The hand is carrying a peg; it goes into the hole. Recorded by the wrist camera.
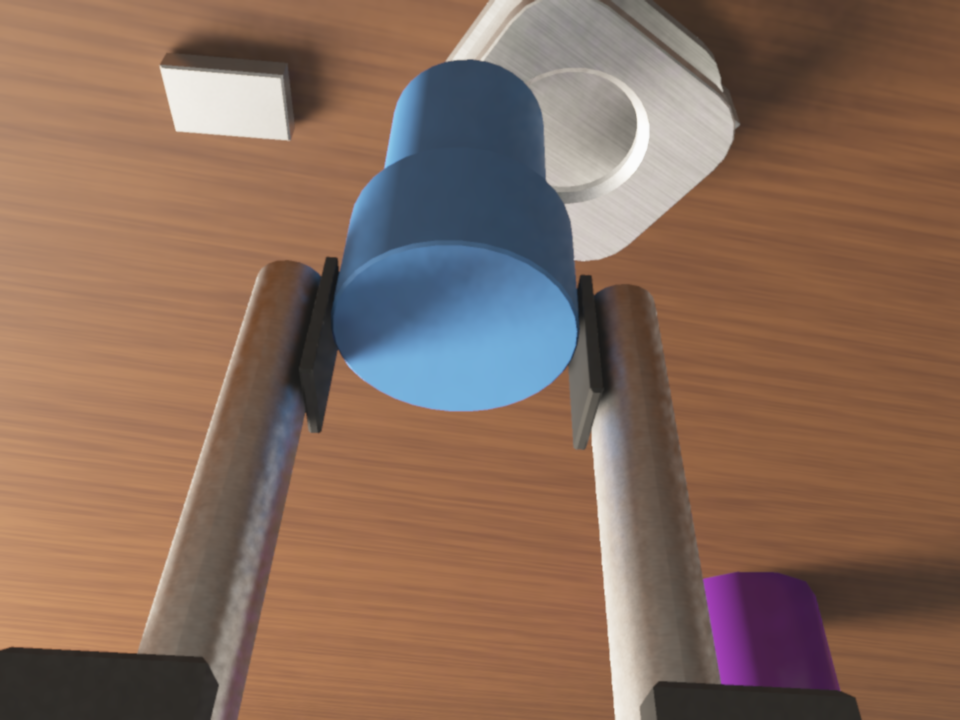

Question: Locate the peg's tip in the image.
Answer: (468, 130)
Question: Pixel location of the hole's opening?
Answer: (569, 140)
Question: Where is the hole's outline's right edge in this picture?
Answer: (639, 139)
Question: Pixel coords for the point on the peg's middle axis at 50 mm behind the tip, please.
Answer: (457, 297)
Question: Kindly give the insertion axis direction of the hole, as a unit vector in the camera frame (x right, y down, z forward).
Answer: [0.03, -0.76, 0.65]
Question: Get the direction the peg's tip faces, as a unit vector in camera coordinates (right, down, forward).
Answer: [0.03, -0.76, 0.65]
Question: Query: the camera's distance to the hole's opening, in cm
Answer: 18.8 cm
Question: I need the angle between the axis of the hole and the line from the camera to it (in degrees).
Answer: 33.7°
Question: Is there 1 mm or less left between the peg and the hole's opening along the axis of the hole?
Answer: no
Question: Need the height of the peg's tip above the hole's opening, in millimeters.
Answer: 12.3 mm
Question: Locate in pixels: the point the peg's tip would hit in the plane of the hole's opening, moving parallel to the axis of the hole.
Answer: (470, 98)
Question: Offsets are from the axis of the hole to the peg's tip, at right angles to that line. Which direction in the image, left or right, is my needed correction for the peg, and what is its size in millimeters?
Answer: Right, 22.0 mm
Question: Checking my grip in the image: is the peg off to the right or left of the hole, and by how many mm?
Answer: Left, 22.0 mm
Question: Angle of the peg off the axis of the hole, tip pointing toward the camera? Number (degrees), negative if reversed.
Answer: 0.0
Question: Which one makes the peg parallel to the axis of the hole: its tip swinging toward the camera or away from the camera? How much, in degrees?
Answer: 0.0°
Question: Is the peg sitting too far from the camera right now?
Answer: No
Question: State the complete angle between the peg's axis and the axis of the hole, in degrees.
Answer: 0.0°
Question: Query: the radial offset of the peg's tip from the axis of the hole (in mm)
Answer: 24.9 mm
